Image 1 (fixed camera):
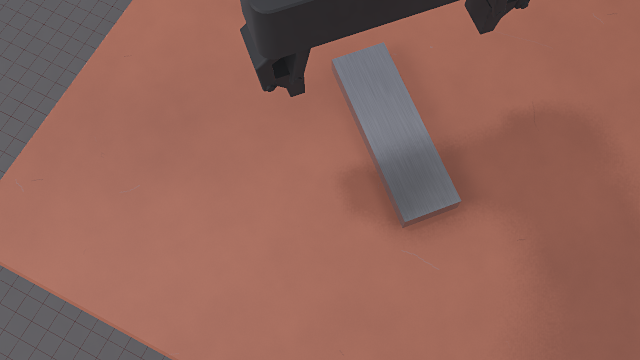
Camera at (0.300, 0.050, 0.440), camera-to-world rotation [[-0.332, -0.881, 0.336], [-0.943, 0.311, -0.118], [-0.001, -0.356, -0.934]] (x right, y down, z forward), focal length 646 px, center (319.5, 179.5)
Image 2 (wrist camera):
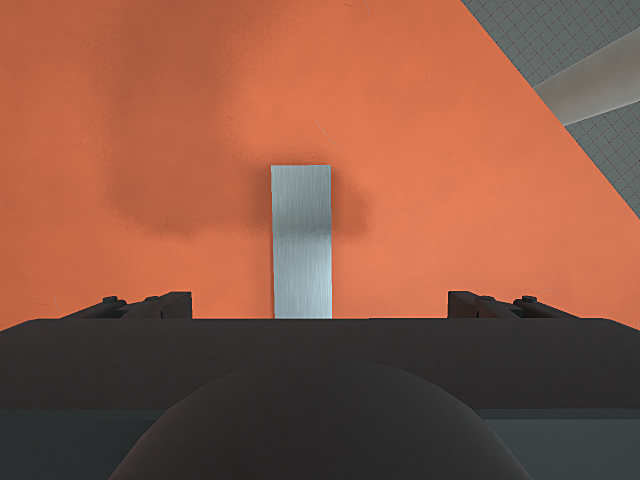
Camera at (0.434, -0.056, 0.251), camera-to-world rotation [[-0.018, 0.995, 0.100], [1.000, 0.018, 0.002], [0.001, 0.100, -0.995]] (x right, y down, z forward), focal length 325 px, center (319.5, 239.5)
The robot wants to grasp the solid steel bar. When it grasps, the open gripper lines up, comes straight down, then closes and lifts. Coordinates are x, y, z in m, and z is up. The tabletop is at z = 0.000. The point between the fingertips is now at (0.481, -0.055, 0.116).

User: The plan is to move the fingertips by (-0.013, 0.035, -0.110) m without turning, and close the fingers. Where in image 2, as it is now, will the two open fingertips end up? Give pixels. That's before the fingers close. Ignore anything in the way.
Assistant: (295, 252) and (438, 252)

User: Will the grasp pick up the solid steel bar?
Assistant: No.

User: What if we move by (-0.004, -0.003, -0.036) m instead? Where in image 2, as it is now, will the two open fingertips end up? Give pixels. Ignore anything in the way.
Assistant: (213, 287) and (416, 287)

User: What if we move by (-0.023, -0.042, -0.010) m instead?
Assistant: (106, 259) and (348, 259)

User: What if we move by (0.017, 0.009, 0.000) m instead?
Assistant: (213, 355) and (464, 354)

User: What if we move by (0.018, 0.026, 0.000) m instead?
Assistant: (253, 358) and (504, 358)

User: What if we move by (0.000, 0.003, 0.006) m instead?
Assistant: (194, 322) and (461, 322)

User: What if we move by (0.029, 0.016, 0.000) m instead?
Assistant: (231, 381) and (481, 381)

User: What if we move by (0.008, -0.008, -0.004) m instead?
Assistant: (178, 332) and (425, 332)
